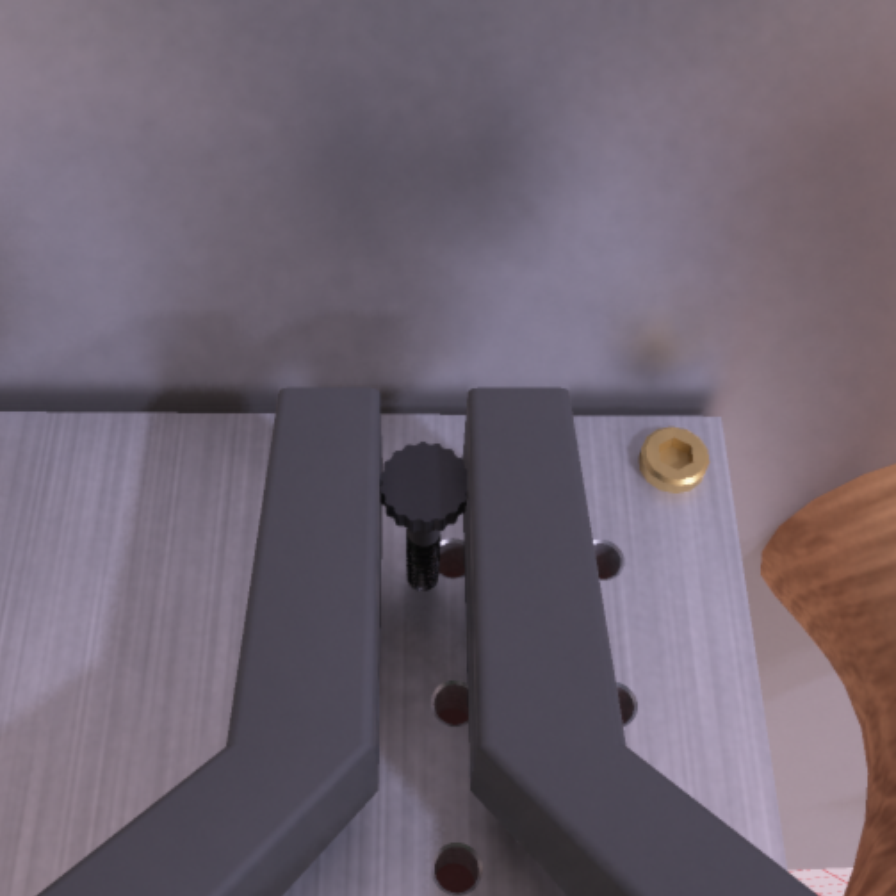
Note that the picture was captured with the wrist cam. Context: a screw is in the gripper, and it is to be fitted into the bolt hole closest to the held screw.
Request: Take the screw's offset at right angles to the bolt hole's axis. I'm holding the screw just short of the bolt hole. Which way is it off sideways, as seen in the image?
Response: Left.
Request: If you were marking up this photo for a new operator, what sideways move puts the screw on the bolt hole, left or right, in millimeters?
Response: Right, 2.7 mm
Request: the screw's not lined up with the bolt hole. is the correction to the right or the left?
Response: to the right
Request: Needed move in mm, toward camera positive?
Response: -2.6 mm
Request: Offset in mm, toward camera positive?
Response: 2.6 mm
